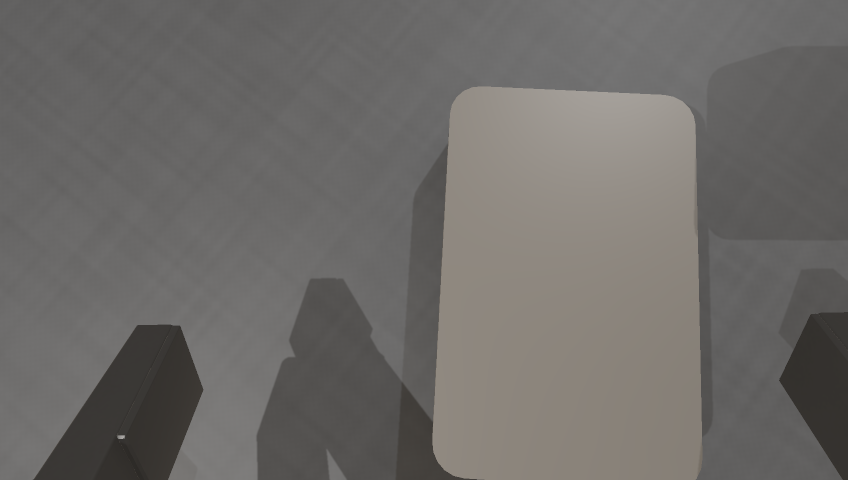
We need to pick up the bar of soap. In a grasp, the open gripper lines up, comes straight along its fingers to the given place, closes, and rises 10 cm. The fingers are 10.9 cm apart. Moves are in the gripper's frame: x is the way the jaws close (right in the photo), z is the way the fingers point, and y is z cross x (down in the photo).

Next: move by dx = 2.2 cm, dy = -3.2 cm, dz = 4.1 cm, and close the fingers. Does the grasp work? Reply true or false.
false
